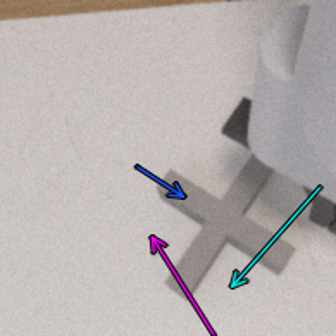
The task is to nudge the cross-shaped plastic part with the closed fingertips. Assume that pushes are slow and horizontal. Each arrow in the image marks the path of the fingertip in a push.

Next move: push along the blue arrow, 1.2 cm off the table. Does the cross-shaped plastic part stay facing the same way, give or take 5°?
Yes.
